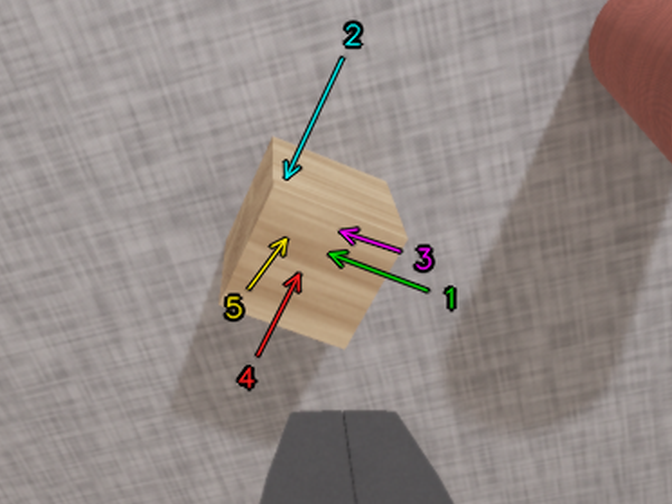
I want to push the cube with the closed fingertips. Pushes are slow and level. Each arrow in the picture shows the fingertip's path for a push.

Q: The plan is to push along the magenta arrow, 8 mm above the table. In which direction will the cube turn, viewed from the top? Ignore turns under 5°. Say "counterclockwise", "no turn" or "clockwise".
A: no turn
